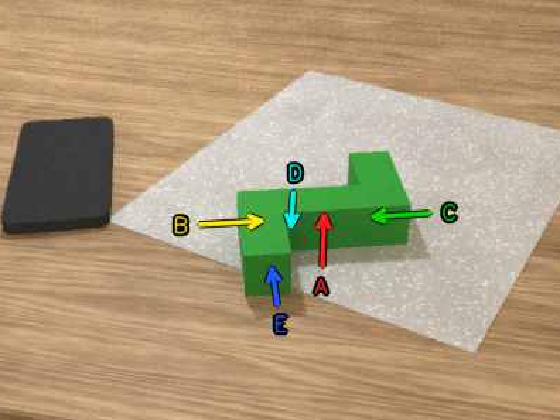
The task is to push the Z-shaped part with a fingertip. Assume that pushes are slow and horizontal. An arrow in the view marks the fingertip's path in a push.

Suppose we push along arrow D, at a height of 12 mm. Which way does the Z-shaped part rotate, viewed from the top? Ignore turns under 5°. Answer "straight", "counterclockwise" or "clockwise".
counterclockwise
